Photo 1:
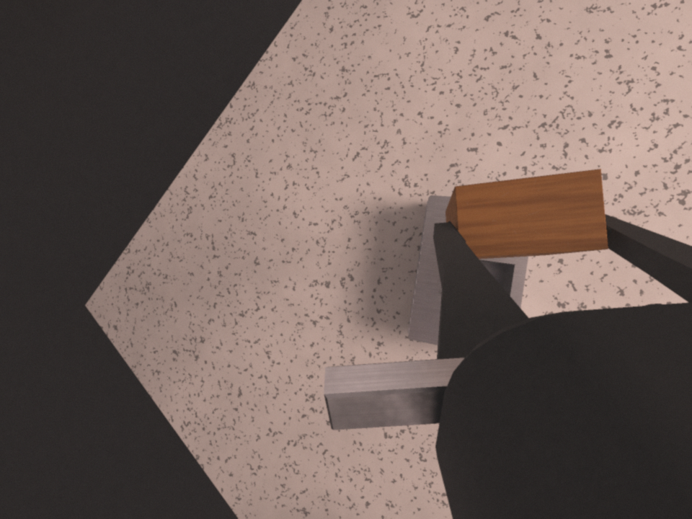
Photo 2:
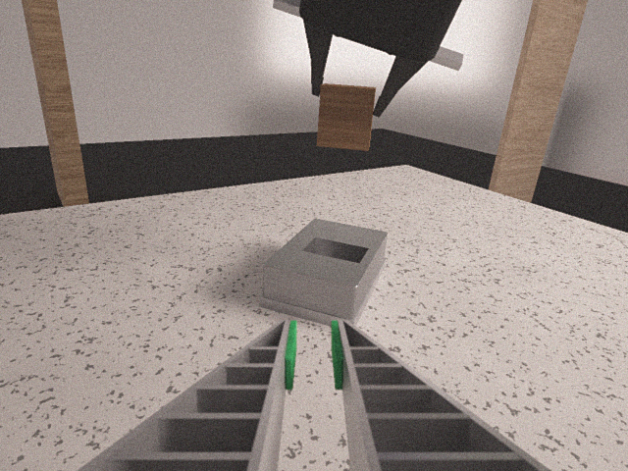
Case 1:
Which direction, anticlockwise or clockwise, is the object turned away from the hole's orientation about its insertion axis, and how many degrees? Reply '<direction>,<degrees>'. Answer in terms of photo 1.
anticlockwise,11

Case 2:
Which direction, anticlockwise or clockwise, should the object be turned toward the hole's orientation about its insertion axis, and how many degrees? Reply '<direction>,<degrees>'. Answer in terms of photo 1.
clockwise,11

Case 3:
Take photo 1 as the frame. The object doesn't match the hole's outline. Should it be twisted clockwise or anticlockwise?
clockwise

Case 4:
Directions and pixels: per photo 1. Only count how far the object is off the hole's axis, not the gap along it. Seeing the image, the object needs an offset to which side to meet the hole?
The right

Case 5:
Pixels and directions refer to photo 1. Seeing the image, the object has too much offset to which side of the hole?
The left

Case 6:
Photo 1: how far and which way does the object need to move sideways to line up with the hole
5 mm right

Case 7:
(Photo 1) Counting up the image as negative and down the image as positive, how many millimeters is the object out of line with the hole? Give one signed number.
-26 mm

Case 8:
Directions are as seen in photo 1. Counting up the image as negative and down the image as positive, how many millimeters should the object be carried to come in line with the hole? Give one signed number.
+26 mm
